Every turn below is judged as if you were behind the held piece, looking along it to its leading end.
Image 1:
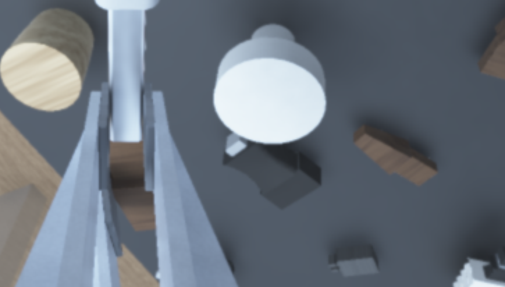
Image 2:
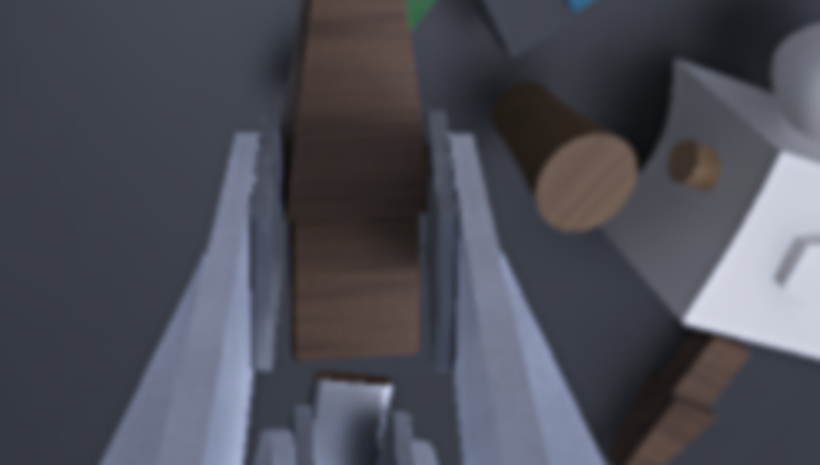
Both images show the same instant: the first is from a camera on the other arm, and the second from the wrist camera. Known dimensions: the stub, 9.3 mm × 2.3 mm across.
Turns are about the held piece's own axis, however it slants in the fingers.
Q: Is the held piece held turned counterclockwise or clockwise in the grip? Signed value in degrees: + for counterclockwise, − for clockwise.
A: 7.2
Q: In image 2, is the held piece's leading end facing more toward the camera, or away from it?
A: away
